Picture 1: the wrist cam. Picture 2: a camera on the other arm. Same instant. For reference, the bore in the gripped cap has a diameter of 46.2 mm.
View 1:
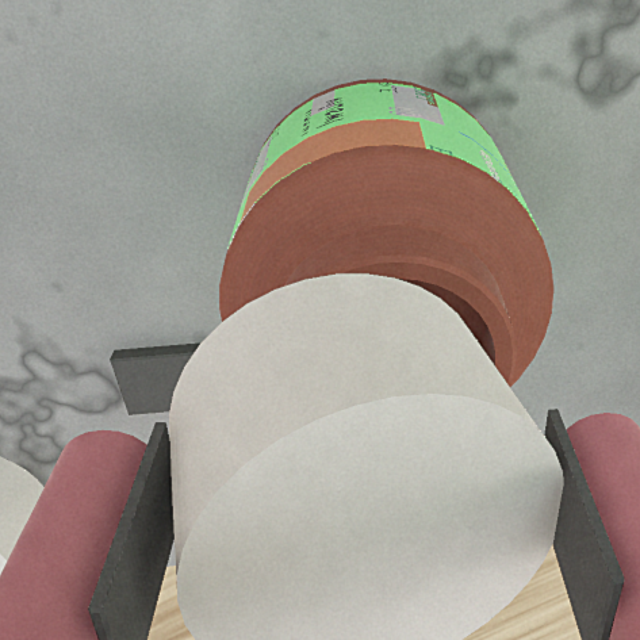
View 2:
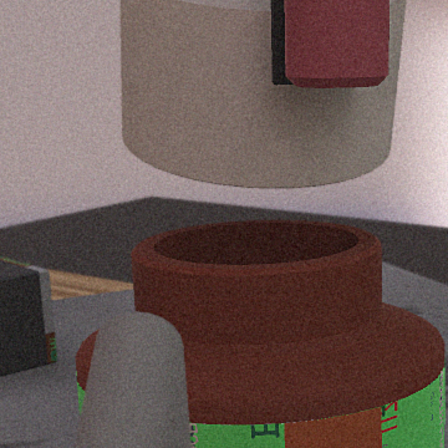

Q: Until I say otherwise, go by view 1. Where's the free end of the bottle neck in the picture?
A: (394, 367)

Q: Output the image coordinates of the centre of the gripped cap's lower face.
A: (335, 413)

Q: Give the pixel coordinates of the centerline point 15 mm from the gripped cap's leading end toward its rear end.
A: (358, 478)

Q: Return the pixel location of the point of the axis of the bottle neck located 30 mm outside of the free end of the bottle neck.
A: (405, 490)

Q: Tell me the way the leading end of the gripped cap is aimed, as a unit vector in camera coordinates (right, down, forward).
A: [-0.32, -0.50, 0.80]

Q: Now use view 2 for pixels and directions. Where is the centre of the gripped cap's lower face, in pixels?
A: (257, 139)

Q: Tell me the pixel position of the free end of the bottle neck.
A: (256, 242)

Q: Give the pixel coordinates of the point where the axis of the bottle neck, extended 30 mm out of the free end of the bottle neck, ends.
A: (249, 69)

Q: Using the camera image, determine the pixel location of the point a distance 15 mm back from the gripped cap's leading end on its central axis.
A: (260, 58)

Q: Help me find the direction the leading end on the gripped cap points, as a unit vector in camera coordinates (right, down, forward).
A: [-0.06, 0.87, 0.49]

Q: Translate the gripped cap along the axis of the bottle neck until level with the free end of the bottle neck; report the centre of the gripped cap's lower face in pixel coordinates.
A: (260, 230)

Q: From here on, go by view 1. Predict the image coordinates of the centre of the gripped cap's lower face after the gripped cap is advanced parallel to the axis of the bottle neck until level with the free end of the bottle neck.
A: (337, 350)

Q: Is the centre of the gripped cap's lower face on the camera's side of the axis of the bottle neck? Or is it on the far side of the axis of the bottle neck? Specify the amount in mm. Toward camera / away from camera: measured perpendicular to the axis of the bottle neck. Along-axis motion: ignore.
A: 4 mm to the camera's side

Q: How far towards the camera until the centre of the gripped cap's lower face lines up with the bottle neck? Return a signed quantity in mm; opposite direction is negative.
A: -4

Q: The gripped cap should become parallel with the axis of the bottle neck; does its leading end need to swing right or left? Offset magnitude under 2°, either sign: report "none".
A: Right

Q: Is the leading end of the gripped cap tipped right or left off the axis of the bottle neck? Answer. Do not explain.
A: Left

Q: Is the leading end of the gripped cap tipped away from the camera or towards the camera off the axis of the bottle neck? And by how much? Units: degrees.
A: 1° away

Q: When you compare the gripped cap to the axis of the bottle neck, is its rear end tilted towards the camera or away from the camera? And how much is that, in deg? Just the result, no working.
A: 1° towards
